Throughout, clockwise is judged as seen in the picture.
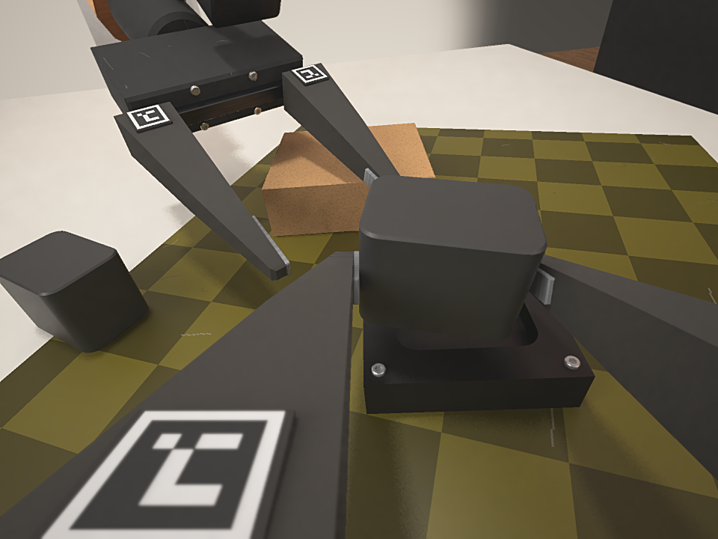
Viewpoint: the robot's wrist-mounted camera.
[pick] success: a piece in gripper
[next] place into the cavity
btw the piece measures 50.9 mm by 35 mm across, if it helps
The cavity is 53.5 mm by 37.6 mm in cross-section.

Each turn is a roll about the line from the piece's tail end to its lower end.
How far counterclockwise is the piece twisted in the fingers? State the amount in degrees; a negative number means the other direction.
-10
